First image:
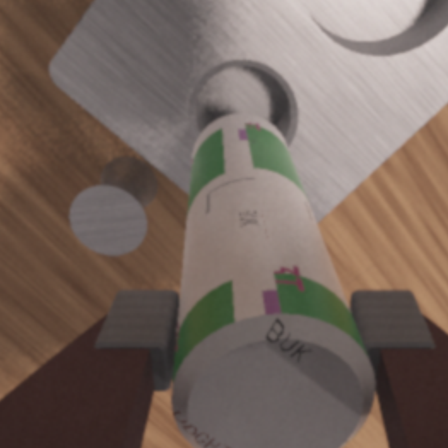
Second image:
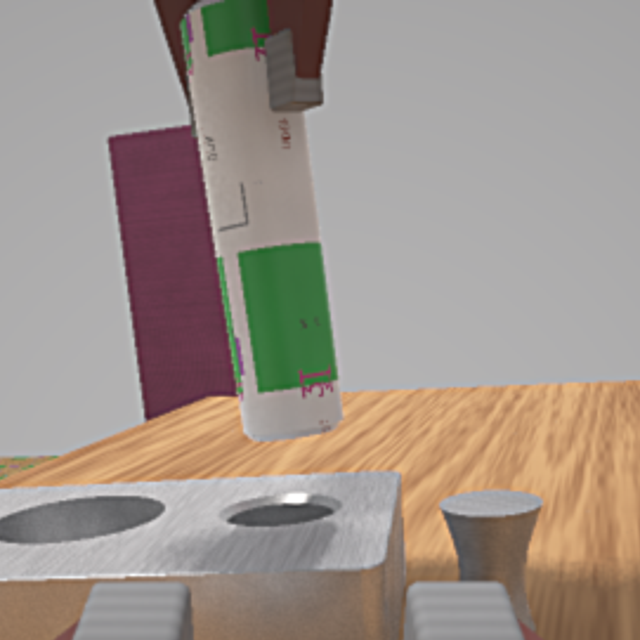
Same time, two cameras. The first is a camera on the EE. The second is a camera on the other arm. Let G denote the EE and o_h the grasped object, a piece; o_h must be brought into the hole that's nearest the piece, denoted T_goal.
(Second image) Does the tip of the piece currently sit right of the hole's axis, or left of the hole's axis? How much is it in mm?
Right, 5.3 mm
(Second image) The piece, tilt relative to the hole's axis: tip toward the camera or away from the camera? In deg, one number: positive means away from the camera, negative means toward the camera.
-3
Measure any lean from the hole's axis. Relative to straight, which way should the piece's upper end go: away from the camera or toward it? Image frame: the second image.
Its upper end should go toward the camera.
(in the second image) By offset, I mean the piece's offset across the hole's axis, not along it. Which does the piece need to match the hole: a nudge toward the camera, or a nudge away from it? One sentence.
It needs a nudge toward the camera.
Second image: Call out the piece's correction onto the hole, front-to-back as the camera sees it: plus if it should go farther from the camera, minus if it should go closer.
-3.2 mm
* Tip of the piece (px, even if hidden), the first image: (240, 159)
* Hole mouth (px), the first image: (243, 117)
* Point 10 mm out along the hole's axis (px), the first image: (242, 127)
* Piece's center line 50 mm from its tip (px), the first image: (252, 243)
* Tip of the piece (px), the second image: (294, 433)
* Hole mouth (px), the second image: (280, 509)
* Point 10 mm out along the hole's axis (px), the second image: (276, 470)
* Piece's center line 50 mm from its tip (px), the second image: (265, 222)
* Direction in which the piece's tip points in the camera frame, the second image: [0.14, 0.96, 0.25]
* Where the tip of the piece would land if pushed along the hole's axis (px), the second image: (300, 504)
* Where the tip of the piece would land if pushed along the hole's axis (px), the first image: (242, 139)
